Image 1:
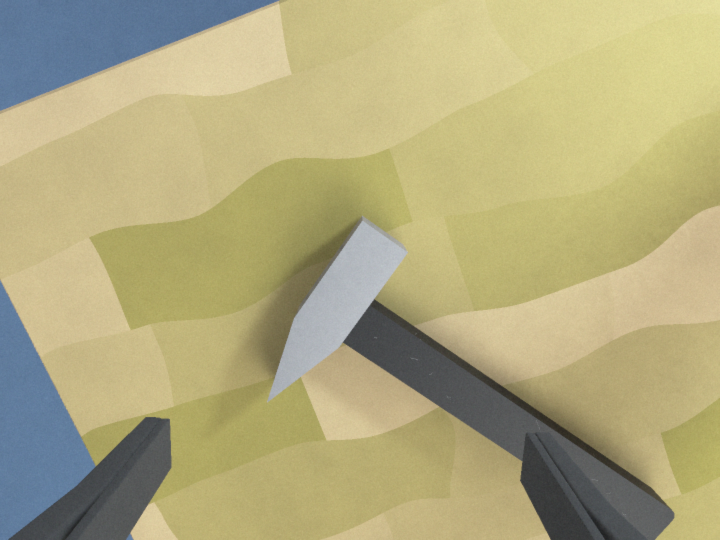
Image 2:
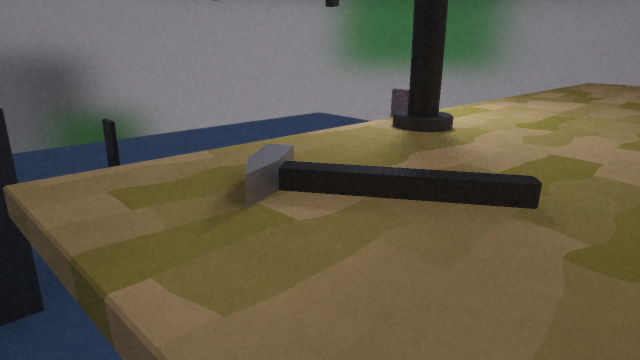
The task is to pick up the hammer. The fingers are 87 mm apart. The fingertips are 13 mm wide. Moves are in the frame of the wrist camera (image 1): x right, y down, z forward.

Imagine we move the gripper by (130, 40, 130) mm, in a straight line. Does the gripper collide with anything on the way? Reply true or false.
false

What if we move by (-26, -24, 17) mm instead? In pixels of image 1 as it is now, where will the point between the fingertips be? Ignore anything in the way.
(257, 342)

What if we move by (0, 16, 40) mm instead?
(350, 453)

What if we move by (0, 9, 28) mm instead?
(349, 447)
